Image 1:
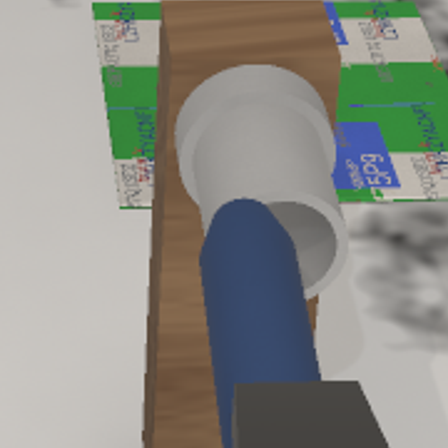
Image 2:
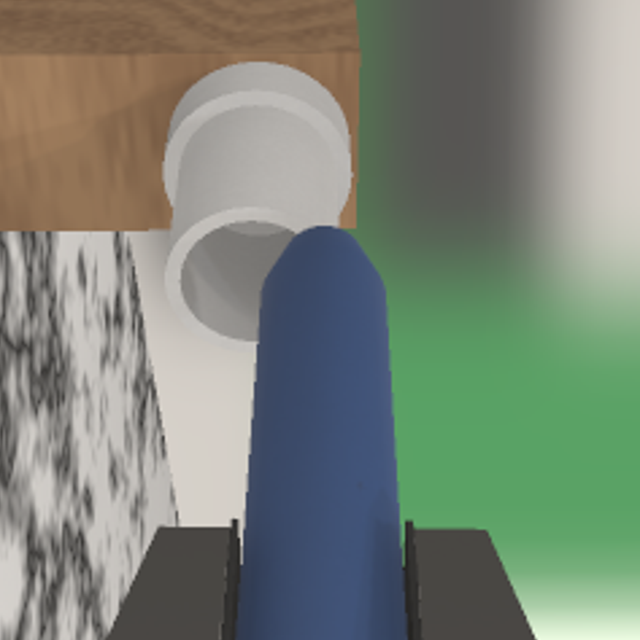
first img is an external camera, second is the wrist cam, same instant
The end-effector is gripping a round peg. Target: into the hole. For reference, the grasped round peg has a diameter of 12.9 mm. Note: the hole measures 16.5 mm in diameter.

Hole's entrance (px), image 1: (279, 250)
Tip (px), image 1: (242, 224)
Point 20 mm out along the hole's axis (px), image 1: (299, 336)
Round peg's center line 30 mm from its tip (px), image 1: (265, 364)
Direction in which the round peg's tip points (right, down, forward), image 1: [-0.14, -0.52, 0.84]
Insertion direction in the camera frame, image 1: [-0.17, -0.50, 0.85]
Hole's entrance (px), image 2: (253, 283)
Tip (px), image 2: (323, 259)
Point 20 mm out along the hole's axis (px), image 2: (248, 393)
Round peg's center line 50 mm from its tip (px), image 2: (321, 601)
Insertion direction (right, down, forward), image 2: [0.00, -0.61, 0.79]
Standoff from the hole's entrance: 5 mm
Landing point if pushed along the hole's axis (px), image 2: (322, 235)
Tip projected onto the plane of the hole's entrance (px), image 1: (238, 204)

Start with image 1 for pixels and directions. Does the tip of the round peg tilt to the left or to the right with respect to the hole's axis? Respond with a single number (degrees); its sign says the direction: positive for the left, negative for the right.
-1

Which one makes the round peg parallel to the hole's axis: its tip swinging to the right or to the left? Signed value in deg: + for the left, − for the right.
1

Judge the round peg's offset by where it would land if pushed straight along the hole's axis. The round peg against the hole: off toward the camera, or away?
toward the camera
